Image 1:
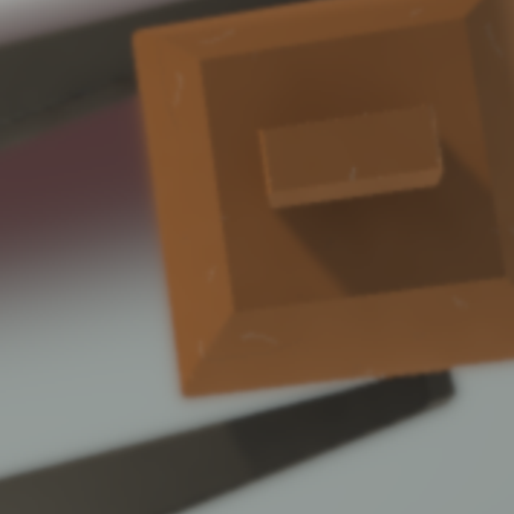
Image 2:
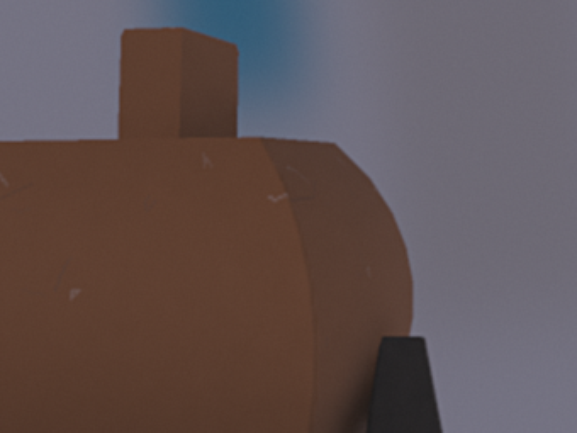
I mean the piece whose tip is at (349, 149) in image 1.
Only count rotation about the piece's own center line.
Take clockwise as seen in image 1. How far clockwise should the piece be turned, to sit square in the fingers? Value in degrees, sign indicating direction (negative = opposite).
-7.7
